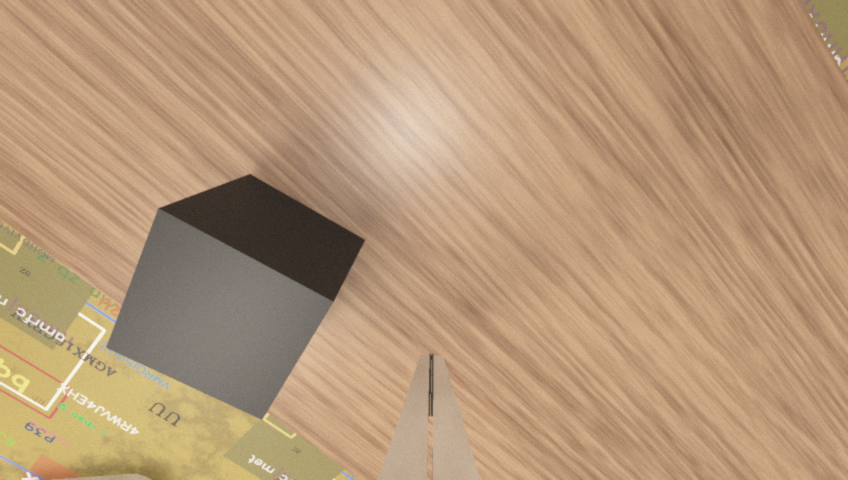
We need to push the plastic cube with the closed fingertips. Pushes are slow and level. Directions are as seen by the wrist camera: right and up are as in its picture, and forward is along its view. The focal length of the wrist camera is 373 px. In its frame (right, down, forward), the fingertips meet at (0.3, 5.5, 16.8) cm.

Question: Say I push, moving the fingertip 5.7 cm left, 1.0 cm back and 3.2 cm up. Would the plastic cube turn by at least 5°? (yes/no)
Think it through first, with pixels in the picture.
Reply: The push goes from (431, 361) to (297, 294).
In the picture, it goes mostly left.
The center of mass is at (255, 285). Projected to the push's height, it's at (265, 275).
The push's line passes through the center of mass.
Pushing left, through the center of mass, slides it with almost no turn.
Answer: no
